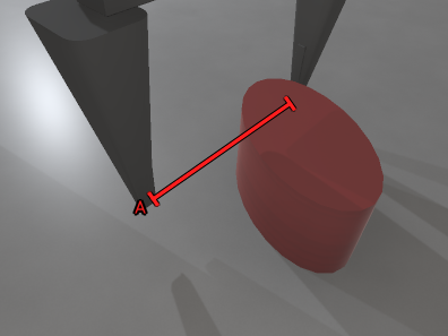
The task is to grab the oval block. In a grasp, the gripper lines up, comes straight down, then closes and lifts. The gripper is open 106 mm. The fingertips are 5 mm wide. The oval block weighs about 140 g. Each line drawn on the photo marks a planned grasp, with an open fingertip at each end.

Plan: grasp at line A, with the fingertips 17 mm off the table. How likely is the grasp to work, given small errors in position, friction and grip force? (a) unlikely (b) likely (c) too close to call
a
